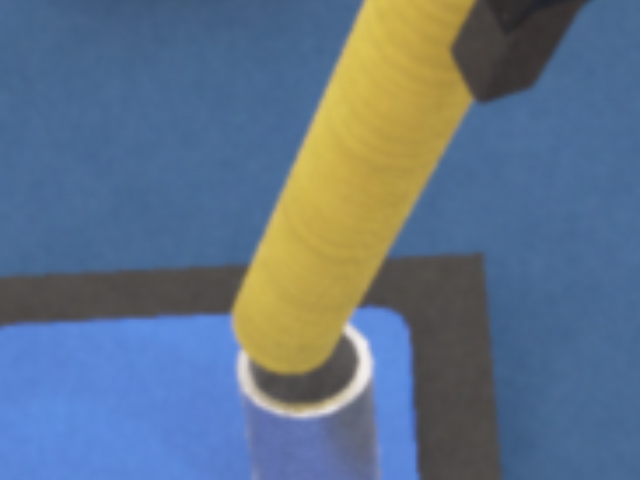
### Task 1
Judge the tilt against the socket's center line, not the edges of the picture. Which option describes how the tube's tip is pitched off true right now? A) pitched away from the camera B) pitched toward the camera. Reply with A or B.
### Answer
A
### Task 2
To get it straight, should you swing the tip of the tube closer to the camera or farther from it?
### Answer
closer
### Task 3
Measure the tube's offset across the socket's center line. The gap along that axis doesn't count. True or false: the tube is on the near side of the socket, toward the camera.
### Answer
False
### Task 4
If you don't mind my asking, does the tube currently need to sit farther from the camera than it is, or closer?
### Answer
closer
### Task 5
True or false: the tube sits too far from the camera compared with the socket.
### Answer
True
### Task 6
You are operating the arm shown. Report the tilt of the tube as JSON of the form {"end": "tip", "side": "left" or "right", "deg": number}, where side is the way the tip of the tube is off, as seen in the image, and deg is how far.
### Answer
{"end": "tip", "side": "left", "deg": 13.7}
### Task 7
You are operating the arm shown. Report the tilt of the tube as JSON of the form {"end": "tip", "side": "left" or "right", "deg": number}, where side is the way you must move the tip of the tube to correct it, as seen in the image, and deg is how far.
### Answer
{"end": "tip", "side": "right", "deg": 13.7}
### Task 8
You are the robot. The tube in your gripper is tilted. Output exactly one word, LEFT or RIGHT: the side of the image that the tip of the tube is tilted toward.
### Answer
LEFT
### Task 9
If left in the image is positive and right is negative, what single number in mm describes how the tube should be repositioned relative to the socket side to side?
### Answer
-2 mm
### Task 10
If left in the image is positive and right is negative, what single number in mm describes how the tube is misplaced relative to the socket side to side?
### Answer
+2 mm
